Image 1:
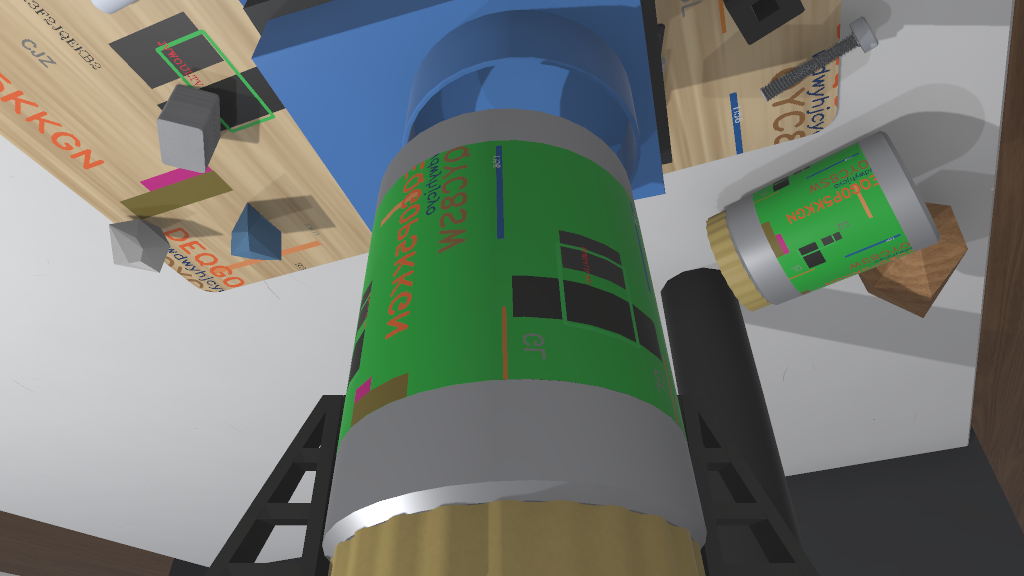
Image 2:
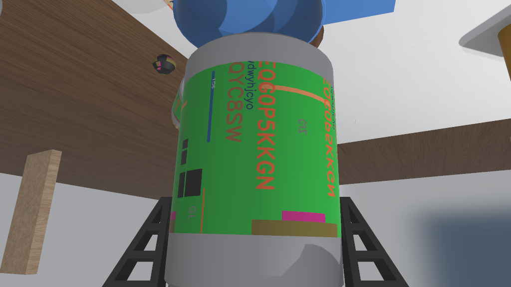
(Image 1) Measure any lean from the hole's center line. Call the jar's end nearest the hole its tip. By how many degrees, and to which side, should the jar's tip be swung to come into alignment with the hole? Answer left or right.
2 degrees, right
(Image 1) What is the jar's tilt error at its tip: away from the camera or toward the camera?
The tip is off by 2° away from the camera.
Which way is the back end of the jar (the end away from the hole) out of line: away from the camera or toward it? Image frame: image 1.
Toward it
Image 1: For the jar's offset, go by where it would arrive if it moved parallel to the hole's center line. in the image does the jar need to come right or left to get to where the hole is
right
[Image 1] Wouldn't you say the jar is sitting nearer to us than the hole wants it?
Yes
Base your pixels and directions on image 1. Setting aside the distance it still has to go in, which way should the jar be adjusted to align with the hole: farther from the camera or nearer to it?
Farther
